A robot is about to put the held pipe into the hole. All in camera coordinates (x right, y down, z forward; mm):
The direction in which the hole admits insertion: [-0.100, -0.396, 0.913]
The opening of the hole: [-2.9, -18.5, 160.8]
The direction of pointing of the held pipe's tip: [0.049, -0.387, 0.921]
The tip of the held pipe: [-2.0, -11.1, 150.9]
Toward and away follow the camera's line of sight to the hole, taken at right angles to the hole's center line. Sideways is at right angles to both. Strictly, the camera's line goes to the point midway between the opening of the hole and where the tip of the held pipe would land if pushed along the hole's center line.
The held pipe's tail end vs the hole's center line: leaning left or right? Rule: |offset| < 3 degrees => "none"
left
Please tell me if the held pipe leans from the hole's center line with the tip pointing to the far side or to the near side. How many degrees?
far side, 3 degrees
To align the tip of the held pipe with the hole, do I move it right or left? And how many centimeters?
right, 0.10 cm
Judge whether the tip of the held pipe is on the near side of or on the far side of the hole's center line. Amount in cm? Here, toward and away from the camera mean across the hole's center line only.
far side, 0.27 cm
